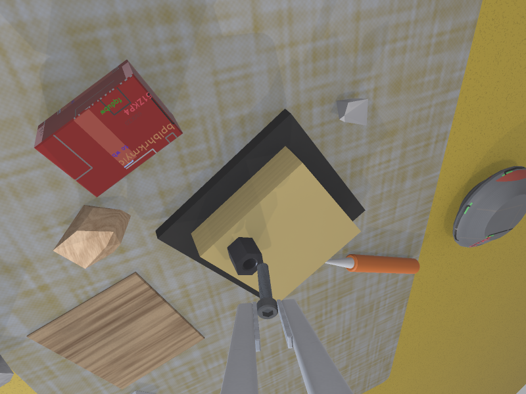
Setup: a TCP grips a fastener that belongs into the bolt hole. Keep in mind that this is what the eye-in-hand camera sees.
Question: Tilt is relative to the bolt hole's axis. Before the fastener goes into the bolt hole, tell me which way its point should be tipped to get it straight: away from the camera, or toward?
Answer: Toward

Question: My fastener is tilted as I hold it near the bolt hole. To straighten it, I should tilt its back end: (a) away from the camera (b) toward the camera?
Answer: a

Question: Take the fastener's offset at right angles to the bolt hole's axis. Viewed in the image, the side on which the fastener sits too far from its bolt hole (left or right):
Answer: Right

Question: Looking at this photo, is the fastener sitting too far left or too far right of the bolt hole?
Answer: It's sitting too far right.

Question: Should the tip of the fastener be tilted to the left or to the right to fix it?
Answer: The tip should be tilted to the left.
